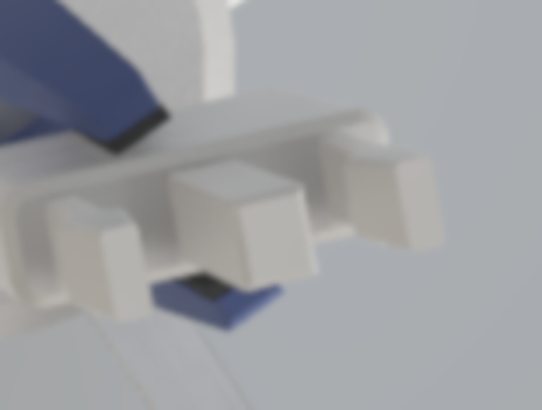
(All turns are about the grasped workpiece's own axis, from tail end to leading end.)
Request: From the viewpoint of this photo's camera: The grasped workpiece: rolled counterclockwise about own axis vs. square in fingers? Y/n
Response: no
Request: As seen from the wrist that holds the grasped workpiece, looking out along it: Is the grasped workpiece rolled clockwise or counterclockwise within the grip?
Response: counterclockwise
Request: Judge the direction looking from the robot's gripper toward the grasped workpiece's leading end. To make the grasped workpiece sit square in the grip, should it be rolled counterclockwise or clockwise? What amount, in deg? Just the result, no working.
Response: clockwise, 23 degrees
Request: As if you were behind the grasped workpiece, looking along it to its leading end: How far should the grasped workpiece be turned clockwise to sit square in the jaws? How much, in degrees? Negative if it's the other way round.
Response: 23
